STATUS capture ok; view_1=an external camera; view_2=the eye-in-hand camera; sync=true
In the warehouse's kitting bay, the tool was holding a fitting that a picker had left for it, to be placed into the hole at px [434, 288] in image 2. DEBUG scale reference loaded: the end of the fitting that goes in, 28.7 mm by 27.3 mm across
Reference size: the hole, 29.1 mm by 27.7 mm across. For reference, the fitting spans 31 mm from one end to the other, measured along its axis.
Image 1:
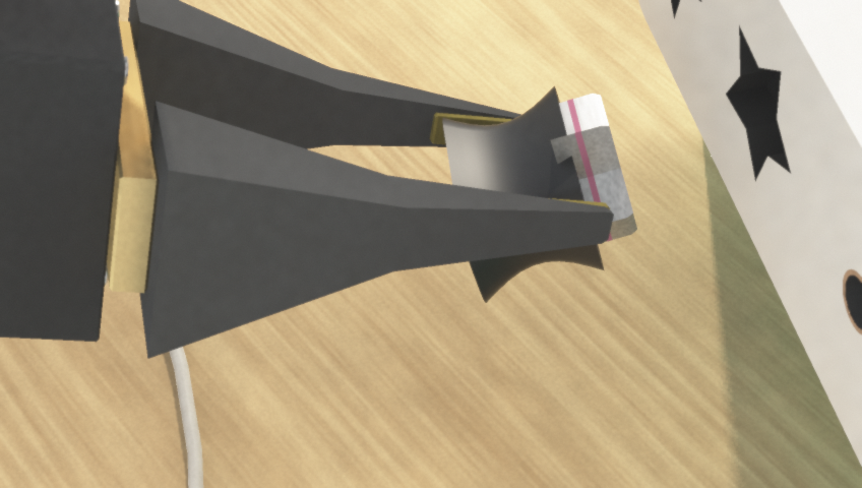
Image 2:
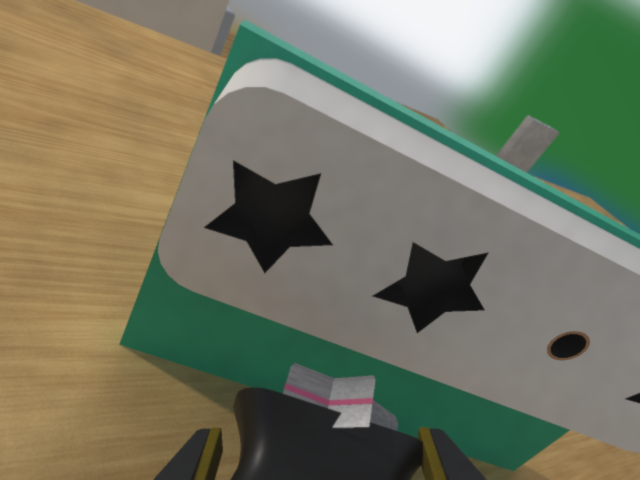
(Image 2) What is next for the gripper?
Swing the fitting's rear end 14° to the right and 7° nearer to the camera, pivoting on its leading end. Roll it 12° clockwise, as seen from its rear end. Move the fitting 26.8 mm to the right and 11.0 mm nearer to the camera. Then push it straight in.
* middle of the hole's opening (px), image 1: (757, 109)
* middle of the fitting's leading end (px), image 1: (619, 164)
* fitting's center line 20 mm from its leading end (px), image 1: (519, 192)
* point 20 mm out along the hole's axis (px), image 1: (649, 132)
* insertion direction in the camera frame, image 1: [0.97, -0.21, 0.14]
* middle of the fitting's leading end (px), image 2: (335, 396)
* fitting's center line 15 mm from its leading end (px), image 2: (322, 464)
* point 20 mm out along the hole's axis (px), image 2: (455, 351)
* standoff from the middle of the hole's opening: 18.6 mm
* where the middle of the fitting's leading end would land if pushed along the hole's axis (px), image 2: (333, 336)
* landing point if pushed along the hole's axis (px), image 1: (710, 144)

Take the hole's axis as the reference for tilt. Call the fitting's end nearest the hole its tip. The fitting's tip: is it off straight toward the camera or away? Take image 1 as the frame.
Toward, by 15°.

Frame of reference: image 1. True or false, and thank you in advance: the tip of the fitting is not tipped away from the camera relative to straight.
True
